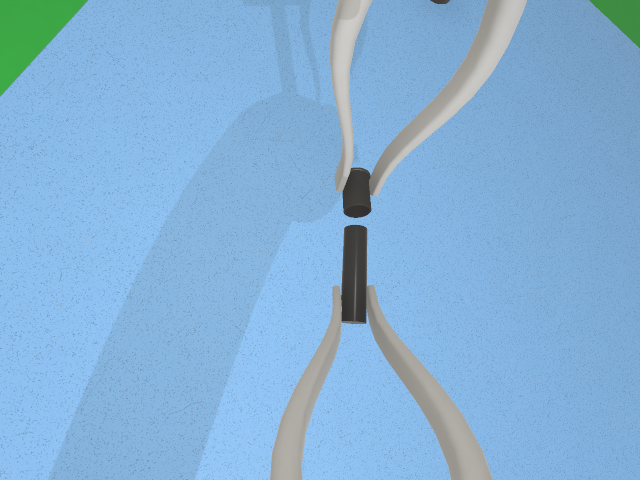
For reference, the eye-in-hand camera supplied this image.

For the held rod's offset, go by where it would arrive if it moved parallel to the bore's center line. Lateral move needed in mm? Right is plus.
2.0 mm
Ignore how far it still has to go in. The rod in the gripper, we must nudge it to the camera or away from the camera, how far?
To the camera, 3.5 mm.
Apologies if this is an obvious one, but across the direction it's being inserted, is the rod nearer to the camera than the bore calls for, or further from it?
further
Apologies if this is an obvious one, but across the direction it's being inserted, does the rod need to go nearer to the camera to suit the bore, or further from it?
nearer
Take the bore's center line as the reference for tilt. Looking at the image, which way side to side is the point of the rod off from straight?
Right
